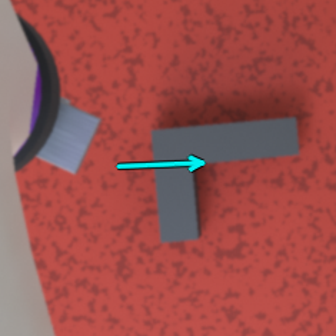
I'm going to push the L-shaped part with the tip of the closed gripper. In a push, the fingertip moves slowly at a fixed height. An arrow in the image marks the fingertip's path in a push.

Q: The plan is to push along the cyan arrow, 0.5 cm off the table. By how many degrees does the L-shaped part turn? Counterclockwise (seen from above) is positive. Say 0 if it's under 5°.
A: 0
